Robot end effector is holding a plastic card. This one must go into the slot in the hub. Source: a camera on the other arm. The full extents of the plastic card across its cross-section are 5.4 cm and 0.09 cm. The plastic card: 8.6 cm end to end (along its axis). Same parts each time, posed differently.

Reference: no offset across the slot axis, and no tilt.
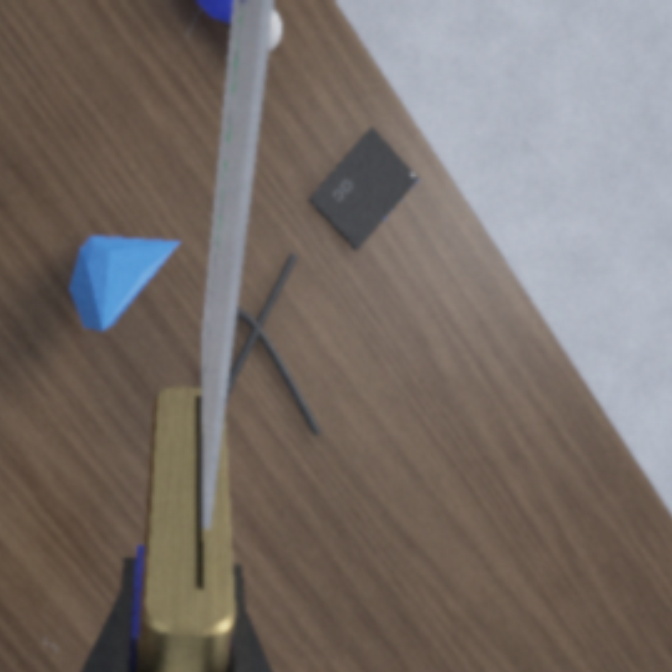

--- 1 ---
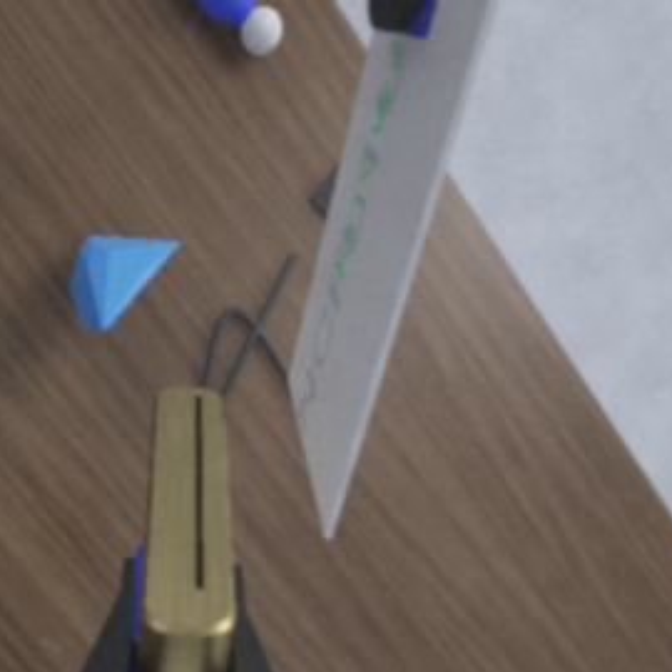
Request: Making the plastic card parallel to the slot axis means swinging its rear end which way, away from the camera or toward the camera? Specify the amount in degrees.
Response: 7° toward
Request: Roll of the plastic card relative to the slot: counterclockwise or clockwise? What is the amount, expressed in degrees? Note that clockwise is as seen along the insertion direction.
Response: 0°
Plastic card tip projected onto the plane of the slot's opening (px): [299, 480]

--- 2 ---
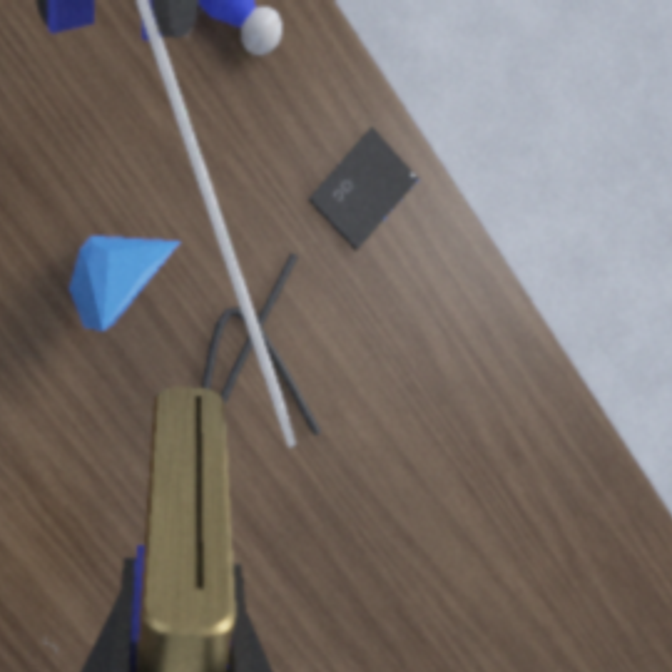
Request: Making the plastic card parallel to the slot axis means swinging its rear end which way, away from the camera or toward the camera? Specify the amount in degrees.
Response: 21° toward
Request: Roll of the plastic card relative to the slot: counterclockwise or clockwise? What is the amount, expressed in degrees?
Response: 0°
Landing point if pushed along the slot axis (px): [272, 472]

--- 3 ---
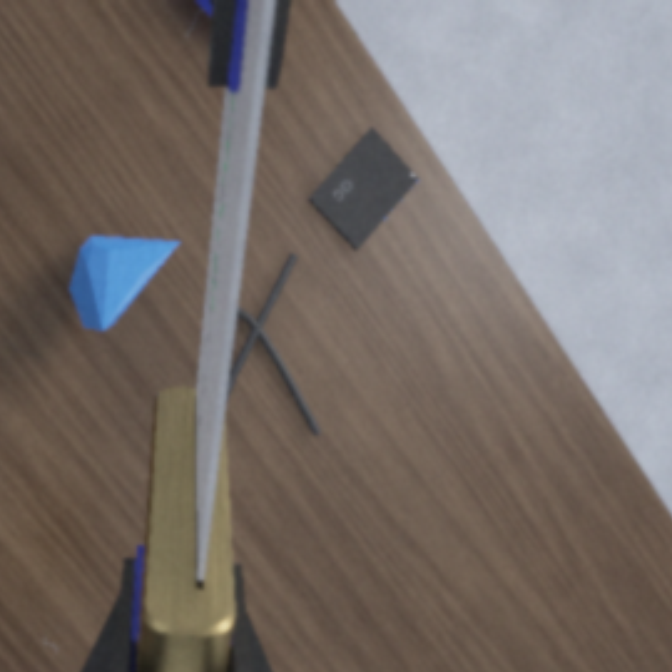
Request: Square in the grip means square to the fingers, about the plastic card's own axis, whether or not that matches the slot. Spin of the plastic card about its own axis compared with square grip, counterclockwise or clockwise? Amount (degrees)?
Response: 0°
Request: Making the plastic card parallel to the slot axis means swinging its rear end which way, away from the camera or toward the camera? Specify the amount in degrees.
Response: 0°
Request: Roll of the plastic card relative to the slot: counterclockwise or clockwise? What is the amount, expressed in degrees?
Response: 0°
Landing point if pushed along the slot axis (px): [198, 479]

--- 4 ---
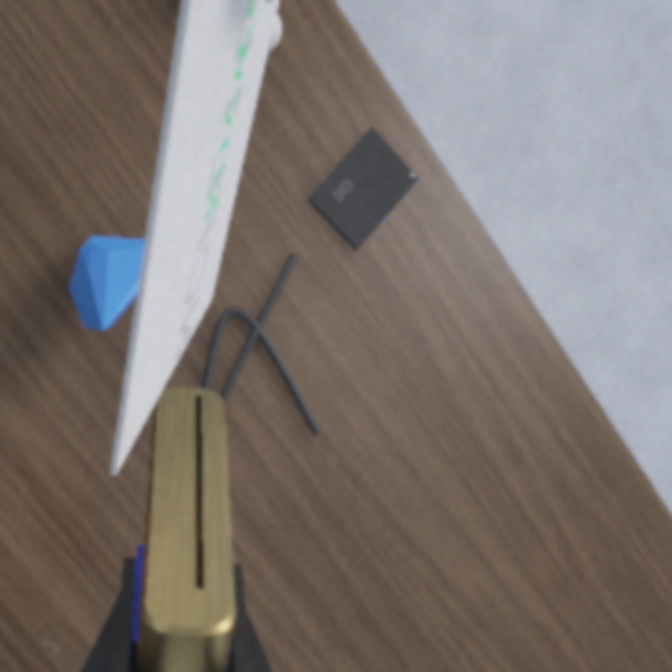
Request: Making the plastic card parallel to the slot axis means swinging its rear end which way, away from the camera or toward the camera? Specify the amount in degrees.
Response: 7° away
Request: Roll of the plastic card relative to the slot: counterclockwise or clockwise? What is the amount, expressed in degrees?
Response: 15° clockwise
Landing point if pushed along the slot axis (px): [162, 432]

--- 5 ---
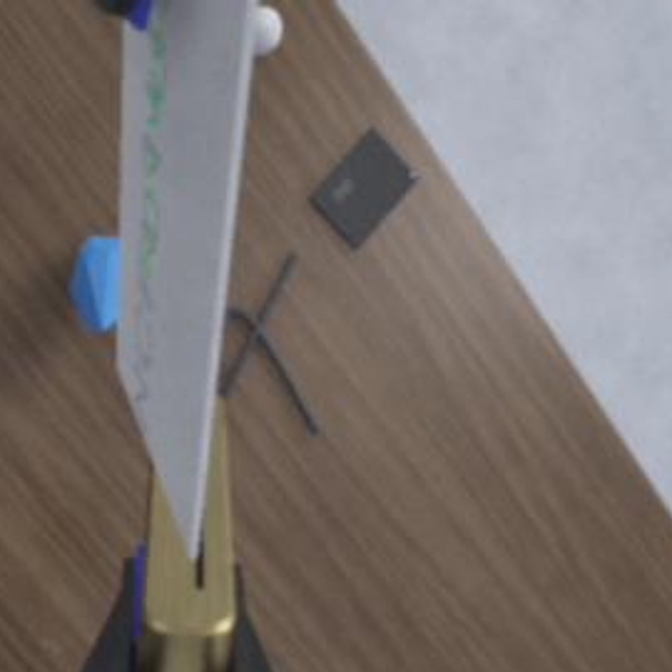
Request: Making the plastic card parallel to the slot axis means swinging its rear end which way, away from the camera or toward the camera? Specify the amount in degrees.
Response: 0°
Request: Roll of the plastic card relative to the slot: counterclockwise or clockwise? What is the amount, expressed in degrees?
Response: 14° counterclockwise
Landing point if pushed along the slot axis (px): [148, 490]

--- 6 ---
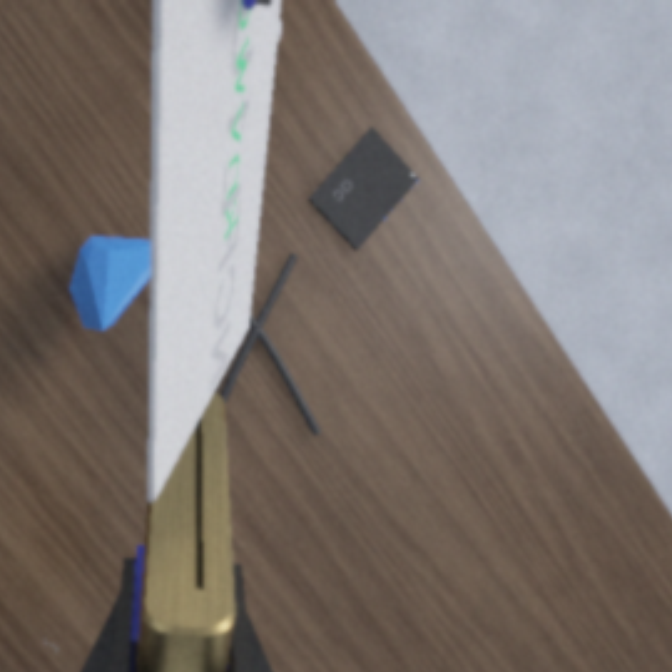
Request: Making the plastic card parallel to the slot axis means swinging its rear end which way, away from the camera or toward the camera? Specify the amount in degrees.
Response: 3° away
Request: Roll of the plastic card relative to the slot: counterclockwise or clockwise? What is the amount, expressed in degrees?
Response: 17° clockwise
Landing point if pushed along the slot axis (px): [199, 452]

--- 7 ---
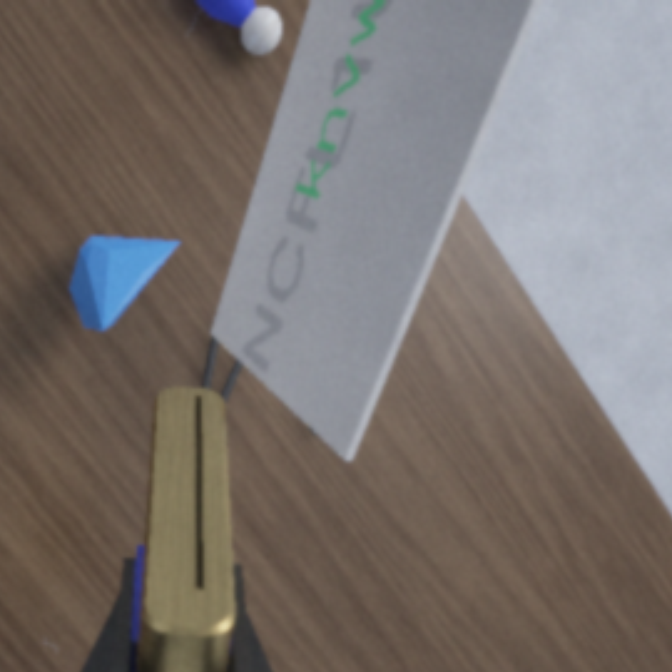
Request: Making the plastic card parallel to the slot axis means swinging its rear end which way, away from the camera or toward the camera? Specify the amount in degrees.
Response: 15° toward
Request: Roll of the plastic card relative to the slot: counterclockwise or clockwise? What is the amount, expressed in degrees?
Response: 15° counterclockwise
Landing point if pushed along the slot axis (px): [252, 490]
